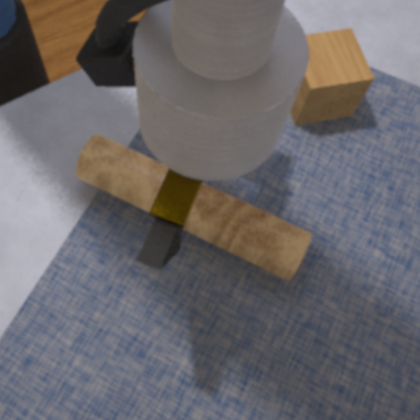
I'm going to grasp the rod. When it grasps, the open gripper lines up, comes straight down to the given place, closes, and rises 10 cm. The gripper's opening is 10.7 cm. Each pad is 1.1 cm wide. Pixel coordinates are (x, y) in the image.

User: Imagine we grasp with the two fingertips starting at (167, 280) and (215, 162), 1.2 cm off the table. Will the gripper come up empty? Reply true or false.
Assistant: false
